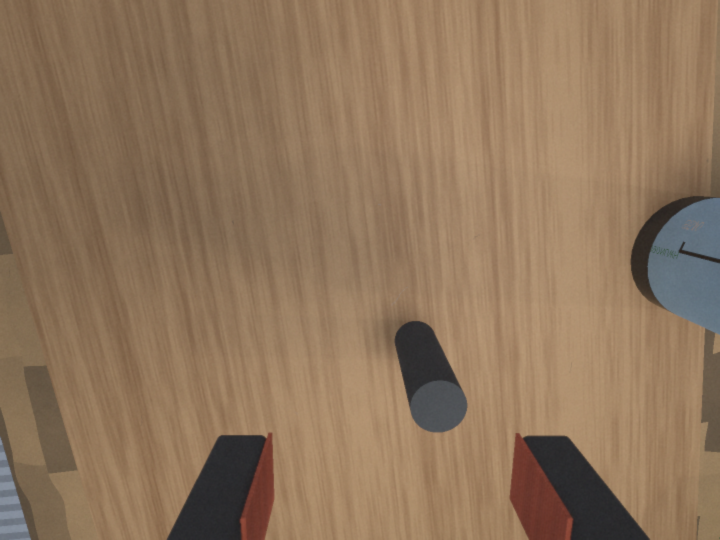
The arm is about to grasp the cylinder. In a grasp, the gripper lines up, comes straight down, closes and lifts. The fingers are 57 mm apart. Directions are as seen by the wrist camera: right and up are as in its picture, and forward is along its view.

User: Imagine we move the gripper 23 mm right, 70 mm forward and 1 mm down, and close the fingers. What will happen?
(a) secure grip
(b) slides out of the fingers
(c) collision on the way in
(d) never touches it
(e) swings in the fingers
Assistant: d
